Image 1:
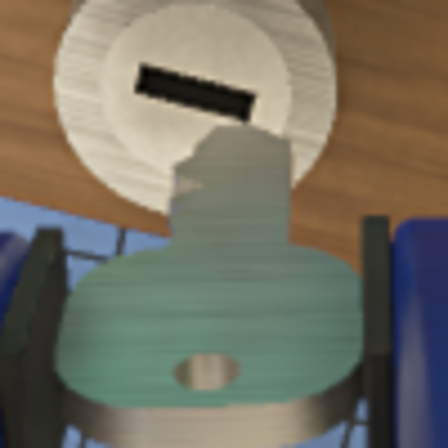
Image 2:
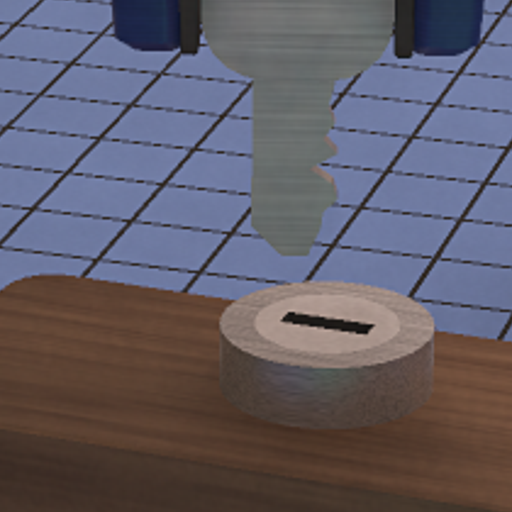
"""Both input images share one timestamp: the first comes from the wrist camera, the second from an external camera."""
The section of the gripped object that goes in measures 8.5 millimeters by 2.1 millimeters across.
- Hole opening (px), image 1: (195,93)
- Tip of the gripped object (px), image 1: (234,137)
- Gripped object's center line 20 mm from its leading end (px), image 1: (220,278)
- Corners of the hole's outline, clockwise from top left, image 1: (140,62), (257,92), (249,123), (133,93)
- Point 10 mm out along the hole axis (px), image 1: (186,152)
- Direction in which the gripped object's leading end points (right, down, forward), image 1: [-0.01, -0.57, 0.82]
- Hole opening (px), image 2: (327,323)
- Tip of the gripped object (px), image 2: (294,252)
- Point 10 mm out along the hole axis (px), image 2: (328,230)
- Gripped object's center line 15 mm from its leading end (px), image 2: (296,108)
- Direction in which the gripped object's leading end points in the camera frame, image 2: [-0.01, 0.90, 0.44]
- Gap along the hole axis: 7.6 mm
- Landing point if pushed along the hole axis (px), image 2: (293,322)
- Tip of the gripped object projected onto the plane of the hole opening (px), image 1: (239,92)

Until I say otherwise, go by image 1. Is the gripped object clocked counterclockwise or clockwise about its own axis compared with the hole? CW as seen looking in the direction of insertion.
Counterclockwise

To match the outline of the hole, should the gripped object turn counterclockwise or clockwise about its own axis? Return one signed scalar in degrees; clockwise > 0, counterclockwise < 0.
+18

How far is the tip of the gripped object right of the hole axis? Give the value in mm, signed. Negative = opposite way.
+3.3

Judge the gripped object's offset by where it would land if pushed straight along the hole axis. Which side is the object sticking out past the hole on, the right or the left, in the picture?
right

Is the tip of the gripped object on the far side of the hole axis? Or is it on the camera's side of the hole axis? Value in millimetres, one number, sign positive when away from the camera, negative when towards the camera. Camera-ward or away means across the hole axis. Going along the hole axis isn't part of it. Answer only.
-0.6
